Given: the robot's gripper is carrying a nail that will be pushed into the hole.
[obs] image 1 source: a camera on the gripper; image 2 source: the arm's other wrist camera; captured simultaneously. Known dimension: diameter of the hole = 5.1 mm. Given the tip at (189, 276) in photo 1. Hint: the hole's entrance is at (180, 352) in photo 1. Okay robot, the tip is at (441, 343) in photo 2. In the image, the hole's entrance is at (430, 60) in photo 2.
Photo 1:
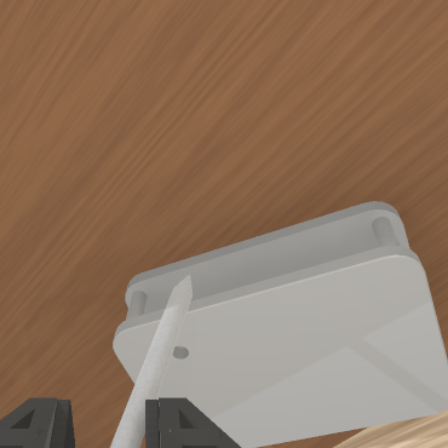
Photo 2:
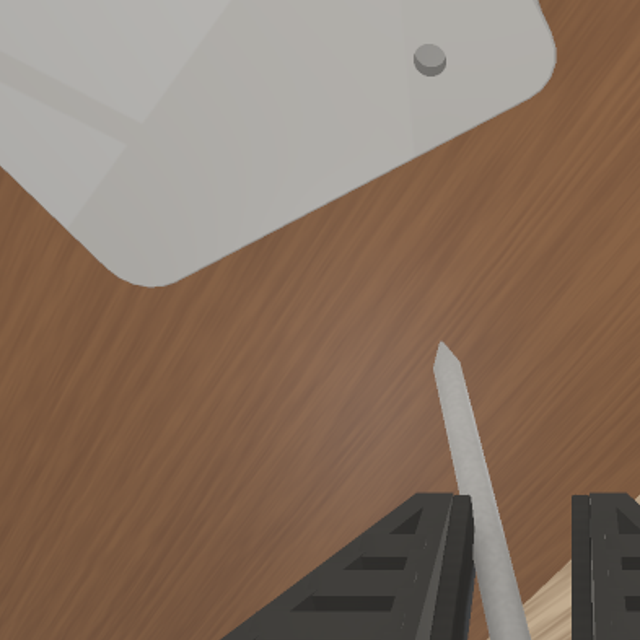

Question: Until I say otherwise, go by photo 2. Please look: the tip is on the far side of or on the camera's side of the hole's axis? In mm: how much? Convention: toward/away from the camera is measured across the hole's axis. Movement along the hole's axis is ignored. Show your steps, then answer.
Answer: Photo 2: tip at (441, 343), hole at (430, 60)
Photo 1: tip at (189, 276), hole at (180, 352)
Let g be the gap along the axis, d the offset away from photo 2's camera, and s the offset to the right in photo 2
s ≈ 2.8 mm
In photo 2 it looks 44.4 mm out along the axis: 0.29 g + 0.96 d - 0.04 s = 44.4
In photo 1 it looks -16.8 mm out along the axis: 0.68 g - 0.73 d - 0.05 s = -16.8
Solving: g = 19.1 mm, d = 40.6 mm
=> 40.6 mm to the far side
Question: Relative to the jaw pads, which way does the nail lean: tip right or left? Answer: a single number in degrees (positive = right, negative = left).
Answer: -16
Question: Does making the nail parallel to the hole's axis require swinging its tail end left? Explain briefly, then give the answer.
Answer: Tip at (441, 343)
50 mm back along its center line: (500, 597)
If it were straight, that would be at (439, 606)
The difference has a component of 61.3 px right
At about 8.77 px/mm, that's 61.3 / 8.77 = 7.0 mm
Its tail end leans asin(7.0 / 50) = 8° that way, so its tip points left
=> yes
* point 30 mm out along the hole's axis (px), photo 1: (170, 436)
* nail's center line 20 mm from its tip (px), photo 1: (167, 333)
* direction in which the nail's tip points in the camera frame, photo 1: [0.27, -0.54, 0.79]
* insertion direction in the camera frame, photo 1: [0.13, -0.57, 0.81]
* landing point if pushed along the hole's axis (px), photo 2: (441, 281)
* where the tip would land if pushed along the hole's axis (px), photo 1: (194, 231)
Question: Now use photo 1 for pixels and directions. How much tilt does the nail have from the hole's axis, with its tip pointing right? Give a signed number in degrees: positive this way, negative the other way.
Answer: 8
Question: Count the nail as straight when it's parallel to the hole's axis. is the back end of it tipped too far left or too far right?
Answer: left
